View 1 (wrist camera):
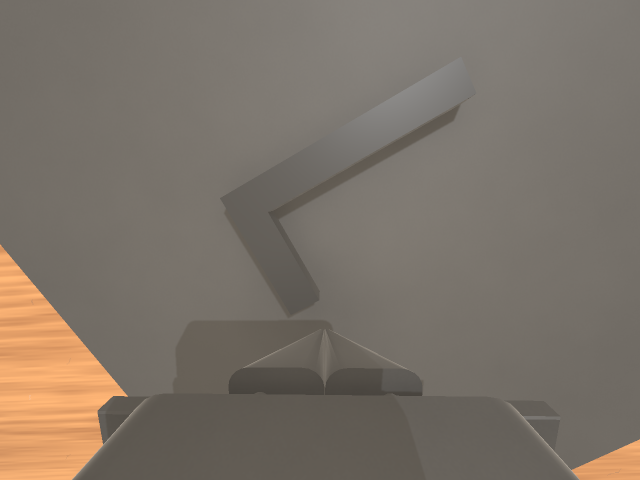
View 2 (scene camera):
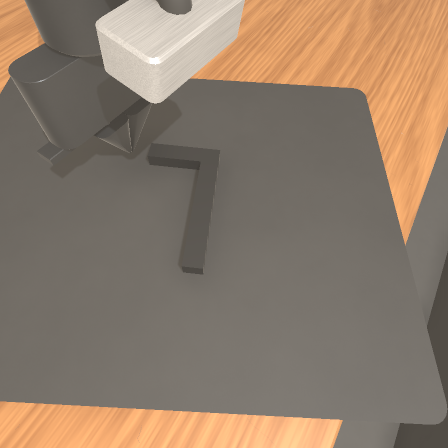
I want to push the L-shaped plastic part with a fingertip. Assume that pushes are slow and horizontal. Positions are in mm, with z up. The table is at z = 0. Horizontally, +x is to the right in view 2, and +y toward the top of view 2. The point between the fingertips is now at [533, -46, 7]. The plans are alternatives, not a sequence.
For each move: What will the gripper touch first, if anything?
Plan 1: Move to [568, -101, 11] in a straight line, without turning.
Nothing
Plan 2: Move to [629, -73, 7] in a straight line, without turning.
The L-shaped plastic part
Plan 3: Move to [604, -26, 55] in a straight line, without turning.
Nothing
